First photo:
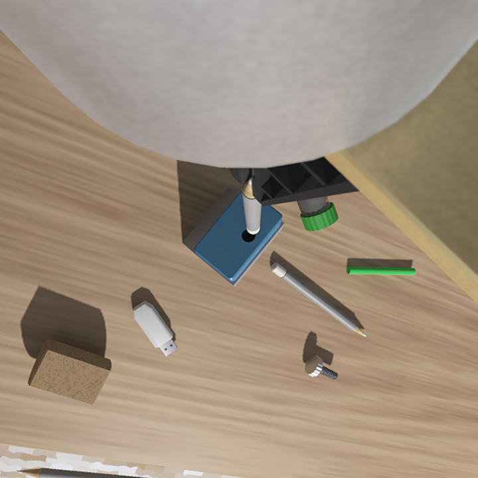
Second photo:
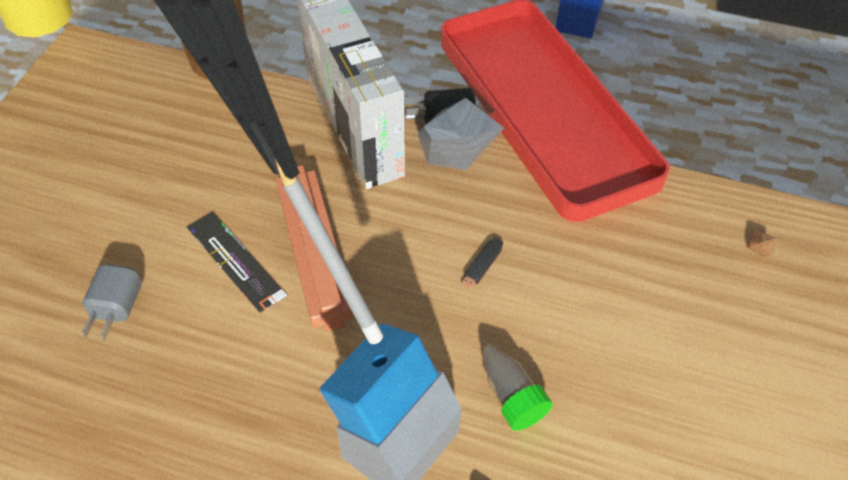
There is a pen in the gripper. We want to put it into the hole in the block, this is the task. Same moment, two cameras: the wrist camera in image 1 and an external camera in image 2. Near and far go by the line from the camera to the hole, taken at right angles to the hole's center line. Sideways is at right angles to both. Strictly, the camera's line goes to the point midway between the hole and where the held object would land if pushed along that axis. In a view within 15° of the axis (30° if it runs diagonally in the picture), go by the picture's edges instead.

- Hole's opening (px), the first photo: [248, 235]
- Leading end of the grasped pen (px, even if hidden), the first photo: [253, 227]
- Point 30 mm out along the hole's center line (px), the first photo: [247, 229]
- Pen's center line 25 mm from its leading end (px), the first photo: [253, 221]
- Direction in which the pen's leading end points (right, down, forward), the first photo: [0.02, 0.12, 0.99]
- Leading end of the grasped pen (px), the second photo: [376, 339]
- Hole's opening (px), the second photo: [379, 361]
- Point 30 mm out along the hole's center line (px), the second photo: [358, 322]
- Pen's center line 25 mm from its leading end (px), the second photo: [358, 306]
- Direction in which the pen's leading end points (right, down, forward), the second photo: [0.36, 0.76, 0.55]
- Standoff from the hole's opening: 13.0 mm
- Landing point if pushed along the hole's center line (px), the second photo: [385, 355]
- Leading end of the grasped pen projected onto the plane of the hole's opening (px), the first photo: [253, 230]
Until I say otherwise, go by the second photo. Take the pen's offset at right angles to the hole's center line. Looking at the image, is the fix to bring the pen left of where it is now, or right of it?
The fix is to bring it left.
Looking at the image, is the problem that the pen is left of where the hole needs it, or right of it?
It's right of it.
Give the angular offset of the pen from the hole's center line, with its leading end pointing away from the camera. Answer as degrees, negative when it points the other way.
0
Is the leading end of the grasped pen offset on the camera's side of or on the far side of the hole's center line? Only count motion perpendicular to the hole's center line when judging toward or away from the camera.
Far side
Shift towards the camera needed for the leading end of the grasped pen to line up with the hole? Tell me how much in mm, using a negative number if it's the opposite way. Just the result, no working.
1.8
